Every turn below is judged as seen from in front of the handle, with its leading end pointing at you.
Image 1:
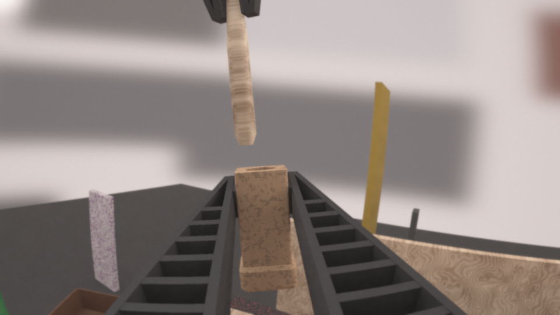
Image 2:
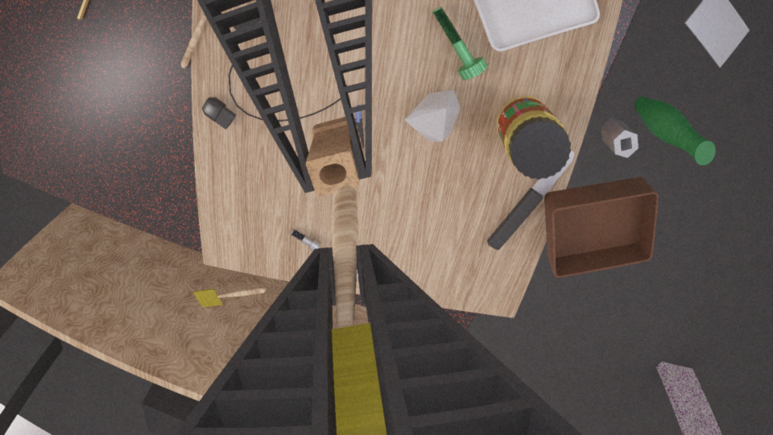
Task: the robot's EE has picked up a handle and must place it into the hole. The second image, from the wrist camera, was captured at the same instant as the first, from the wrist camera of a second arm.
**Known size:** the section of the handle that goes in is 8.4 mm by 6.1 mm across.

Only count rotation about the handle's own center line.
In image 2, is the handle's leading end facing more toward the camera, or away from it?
Away

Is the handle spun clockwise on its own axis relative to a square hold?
Yes
